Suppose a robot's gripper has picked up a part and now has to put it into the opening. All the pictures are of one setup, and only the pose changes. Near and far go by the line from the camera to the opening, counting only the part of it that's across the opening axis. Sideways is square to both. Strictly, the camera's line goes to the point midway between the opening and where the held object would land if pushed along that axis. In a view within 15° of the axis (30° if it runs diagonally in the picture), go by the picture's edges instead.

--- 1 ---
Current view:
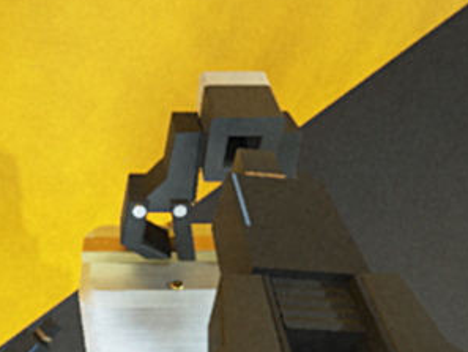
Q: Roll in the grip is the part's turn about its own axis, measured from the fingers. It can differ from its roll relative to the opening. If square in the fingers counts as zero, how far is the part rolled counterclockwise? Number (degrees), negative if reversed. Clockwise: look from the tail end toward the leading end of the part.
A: -6

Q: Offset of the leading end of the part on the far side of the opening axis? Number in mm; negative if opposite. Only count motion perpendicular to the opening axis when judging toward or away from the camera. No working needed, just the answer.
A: -2

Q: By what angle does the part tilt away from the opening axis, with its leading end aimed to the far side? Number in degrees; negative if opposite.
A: 3

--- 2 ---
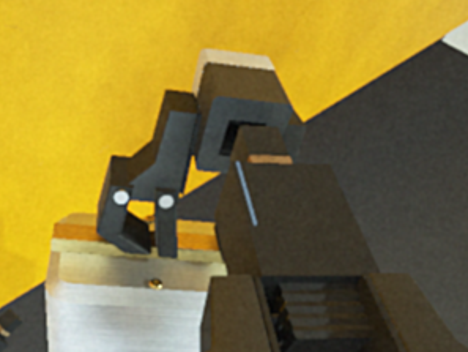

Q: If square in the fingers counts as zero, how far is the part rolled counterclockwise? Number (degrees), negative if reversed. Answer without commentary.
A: -4

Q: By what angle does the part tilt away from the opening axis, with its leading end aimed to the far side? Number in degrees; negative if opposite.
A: -5

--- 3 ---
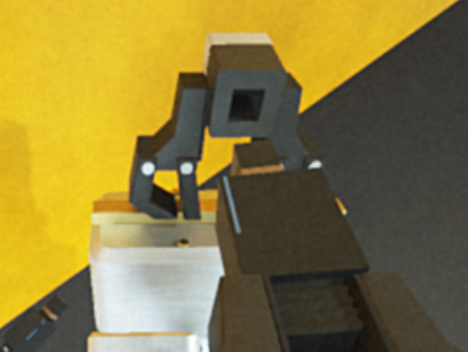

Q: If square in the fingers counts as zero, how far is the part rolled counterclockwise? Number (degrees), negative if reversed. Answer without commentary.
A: 6

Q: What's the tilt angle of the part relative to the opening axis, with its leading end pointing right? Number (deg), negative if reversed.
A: 0

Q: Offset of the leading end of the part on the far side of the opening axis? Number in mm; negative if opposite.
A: -2

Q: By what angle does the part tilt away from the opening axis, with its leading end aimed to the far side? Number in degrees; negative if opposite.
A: 0

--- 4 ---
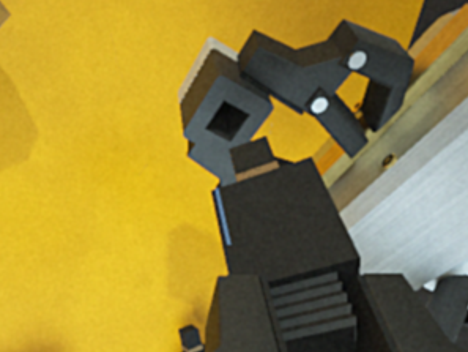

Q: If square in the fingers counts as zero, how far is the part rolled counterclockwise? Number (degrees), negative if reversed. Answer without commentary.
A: 23

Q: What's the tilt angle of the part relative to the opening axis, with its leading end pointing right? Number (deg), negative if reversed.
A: -1

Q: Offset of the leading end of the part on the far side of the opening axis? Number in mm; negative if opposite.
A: -2

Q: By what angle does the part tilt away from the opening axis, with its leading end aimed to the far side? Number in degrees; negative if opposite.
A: -1

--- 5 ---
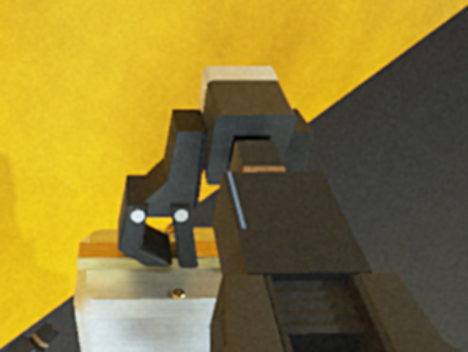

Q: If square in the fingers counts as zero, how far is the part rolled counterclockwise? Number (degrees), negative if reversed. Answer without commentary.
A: 0

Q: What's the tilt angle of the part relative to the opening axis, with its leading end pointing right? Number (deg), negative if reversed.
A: 0

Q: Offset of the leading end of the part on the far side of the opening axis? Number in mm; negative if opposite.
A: 0

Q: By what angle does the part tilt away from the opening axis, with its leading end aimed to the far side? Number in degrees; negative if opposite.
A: 0

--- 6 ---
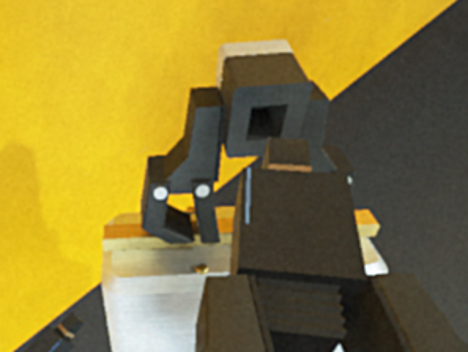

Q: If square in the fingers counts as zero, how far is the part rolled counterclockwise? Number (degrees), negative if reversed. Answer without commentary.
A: 3

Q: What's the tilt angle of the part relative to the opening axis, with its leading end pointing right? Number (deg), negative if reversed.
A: 10

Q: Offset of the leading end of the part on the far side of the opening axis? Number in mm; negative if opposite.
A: 3

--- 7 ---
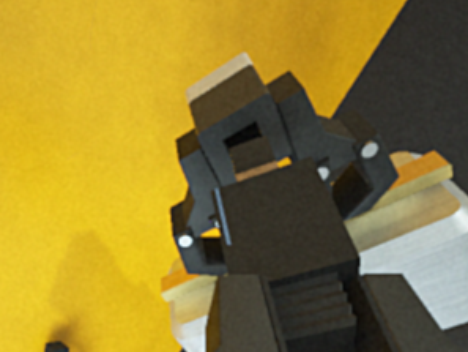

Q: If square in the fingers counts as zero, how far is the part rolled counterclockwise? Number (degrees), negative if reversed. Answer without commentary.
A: 23

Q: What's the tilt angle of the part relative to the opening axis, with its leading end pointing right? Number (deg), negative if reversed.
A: 3

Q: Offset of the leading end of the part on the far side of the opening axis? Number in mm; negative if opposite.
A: 0

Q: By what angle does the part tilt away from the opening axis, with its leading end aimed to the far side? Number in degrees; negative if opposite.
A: -1

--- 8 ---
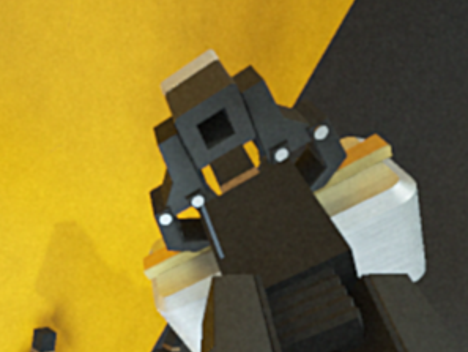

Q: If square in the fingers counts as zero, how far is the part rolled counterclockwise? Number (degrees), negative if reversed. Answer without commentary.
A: 32

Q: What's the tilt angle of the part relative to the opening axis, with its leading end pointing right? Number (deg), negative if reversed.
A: 0

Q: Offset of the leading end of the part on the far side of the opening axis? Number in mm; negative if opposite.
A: -4

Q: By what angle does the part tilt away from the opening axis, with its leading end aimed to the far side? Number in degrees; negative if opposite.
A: 0
